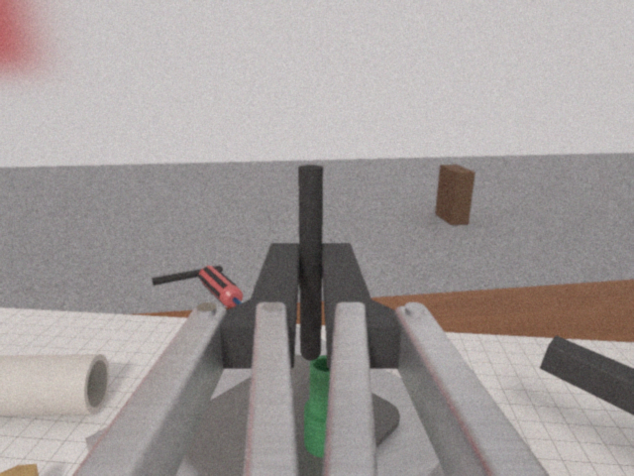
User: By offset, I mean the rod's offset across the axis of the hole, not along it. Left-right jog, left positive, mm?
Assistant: -5.3 mm

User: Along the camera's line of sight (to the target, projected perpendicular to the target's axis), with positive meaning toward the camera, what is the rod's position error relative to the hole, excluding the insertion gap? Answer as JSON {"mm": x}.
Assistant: {"mm": 5.6}

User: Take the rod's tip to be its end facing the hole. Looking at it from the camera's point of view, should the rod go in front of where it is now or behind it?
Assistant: behind
